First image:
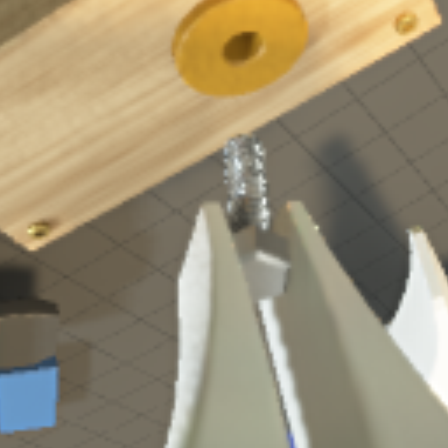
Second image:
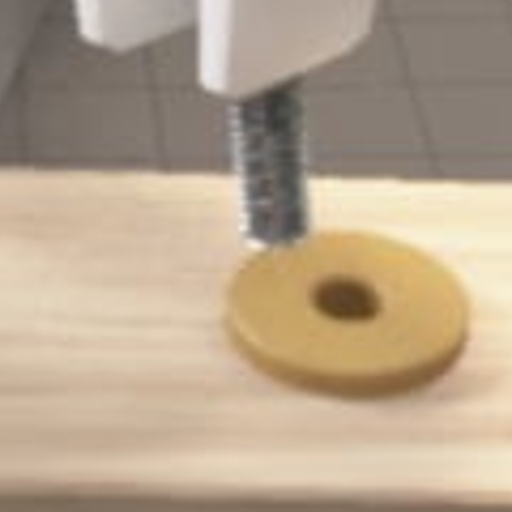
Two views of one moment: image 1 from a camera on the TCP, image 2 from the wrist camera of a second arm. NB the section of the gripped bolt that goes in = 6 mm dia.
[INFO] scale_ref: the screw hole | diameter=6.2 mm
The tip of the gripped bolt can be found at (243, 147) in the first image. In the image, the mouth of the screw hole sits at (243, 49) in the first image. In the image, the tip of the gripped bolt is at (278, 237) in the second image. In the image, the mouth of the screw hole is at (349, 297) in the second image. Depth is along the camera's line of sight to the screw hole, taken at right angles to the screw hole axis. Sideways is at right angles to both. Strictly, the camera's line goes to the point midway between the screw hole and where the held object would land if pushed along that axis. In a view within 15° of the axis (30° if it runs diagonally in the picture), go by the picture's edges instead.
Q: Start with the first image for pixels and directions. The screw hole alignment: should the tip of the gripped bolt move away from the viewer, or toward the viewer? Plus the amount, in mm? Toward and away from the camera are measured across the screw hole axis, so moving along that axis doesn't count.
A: toward, 8.0 mm
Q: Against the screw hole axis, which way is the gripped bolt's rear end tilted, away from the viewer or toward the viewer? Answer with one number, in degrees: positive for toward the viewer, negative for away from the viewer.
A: 12
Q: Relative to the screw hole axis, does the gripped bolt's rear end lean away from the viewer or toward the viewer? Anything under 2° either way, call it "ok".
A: toward
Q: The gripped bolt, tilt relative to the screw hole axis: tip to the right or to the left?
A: right
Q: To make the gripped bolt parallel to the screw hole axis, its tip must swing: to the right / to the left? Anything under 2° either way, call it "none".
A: left
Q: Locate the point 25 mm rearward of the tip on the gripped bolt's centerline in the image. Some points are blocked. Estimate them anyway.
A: (253, 277)
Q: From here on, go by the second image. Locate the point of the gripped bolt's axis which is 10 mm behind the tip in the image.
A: (268, 117)
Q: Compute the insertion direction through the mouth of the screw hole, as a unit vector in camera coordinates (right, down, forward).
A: [-0.08, 0.75, 0.65]
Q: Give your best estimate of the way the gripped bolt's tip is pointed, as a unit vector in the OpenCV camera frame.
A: [0.07, 0.88, 0.47]
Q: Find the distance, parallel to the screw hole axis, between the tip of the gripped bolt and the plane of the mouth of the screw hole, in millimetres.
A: 10.7 mm
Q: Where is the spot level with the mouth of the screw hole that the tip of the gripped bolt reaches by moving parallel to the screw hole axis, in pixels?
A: (270, 343)
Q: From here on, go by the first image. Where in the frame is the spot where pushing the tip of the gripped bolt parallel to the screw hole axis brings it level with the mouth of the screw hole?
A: (223, 94)
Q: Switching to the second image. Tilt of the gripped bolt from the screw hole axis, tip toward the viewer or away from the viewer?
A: toward
